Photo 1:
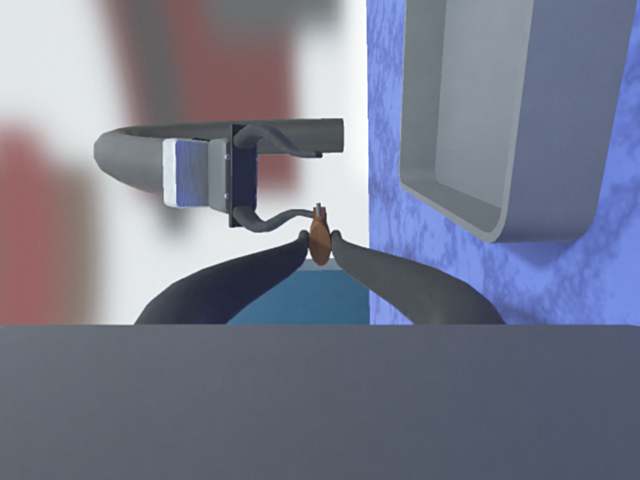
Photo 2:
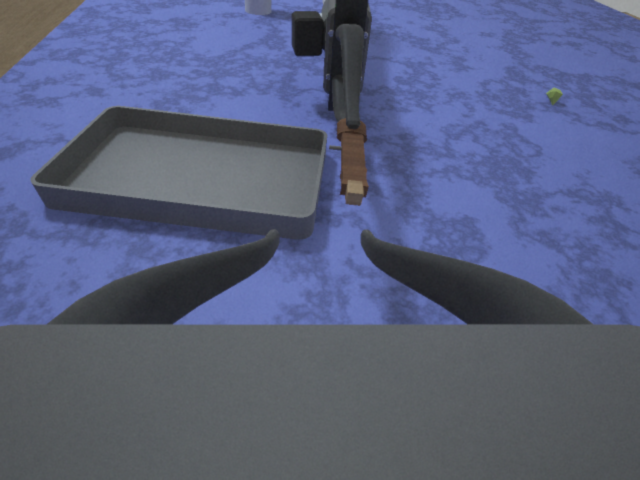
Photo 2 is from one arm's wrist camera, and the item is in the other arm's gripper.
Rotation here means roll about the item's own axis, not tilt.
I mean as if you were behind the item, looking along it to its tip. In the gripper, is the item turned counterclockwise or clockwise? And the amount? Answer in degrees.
counterclockwise, 3 deg
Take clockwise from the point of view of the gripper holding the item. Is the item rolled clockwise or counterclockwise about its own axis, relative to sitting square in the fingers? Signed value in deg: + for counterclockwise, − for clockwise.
3
